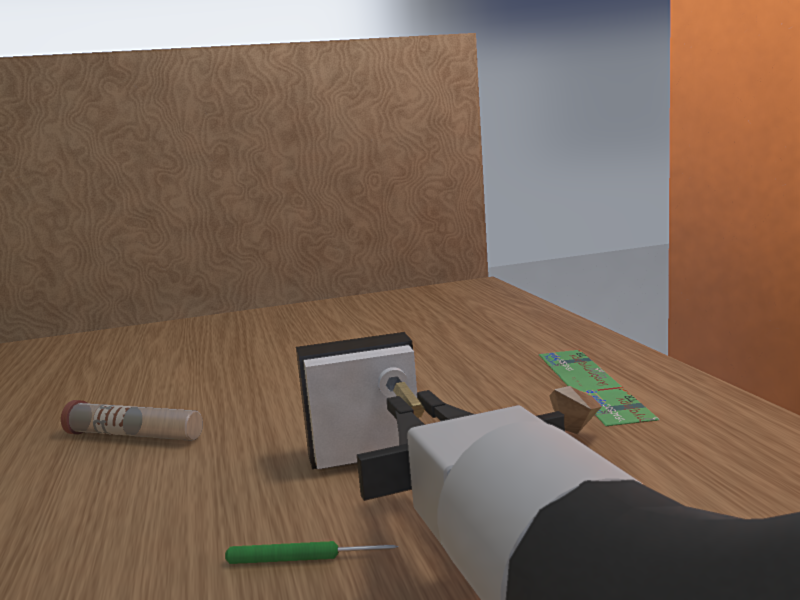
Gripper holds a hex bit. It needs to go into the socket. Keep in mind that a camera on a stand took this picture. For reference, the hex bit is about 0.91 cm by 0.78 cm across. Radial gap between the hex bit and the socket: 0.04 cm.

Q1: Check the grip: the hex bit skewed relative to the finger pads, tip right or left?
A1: Right
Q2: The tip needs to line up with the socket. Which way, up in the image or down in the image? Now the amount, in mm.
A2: Down, 3.1 mm
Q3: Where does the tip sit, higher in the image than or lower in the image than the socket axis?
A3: Higher
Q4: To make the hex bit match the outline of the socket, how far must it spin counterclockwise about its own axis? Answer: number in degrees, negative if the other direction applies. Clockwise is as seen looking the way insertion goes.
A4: 0.0
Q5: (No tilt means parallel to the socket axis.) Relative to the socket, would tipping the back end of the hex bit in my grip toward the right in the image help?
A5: No
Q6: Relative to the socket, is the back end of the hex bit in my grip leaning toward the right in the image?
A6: Yes
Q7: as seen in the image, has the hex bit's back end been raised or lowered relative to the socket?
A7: it's been lowered.
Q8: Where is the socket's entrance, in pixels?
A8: (394, 384)
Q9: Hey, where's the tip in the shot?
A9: (400, 388)
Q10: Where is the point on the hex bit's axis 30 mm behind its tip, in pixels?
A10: (416, 410)
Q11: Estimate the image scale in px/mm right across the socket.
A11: 1.7
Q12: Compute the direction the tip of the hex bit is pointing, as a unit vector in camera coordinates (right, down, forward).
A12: [-0.26, -0.25, 0.93]
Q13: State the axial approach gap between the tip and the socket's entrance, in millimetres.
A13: 17.3 mm
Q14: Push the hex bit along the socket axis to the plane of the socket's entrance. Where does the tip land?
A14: (393, 378)
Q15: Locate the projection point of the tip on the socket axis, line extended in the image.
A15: (400, 394)
